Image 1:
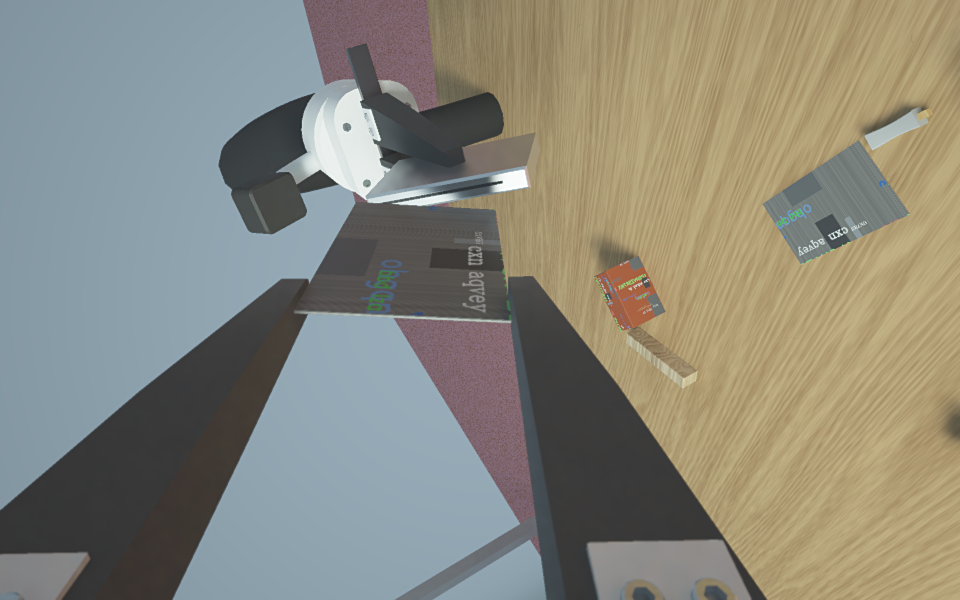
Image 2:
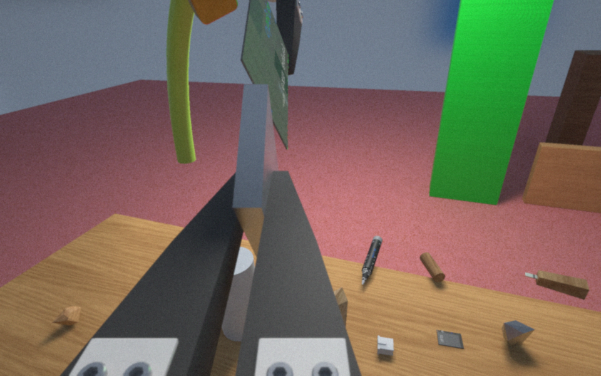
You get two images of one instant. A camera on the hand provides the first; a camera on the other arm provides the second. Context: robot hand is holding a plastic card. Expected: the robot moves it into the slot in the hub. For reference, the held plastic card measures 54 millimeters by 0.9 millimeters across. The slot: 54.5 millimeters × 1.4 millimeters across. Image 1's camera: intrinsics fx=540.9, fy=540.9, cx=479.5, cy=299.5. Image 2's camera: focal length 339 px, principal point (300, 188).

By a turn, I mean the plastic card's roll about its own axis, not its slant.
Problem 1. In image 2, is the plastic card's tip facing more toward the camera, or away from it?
Toward
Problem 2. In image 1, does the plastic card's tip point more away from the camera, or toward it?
Away
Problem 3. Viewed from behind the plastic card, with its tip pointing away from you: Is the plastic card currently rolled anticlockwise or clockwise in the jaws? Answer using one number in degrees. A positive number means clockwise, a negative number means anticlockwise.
3.8
